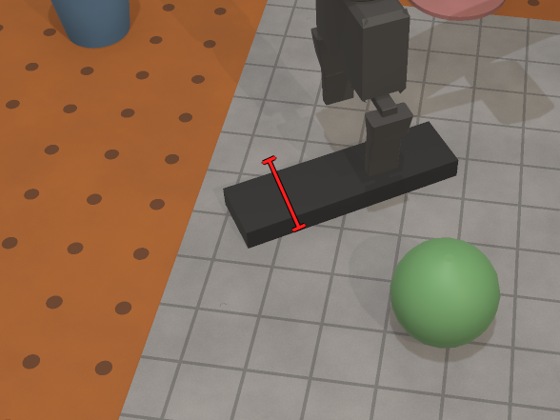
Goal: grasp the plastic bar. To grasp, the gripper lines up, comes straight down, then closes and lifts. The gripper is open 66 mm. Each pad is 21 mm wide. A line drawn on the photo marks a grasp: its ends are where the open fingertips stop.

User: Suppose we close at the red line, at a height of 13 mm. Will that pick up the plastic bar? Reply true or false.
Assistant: true
